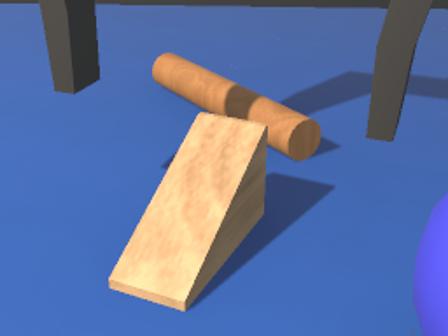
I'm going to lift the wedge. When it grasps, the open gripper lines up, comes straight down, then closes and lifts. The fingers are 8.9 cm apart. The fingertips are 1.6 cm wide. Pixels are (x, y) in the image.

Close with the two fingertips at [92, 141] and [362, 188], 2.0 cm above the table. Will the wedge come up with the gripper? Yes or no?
Yes
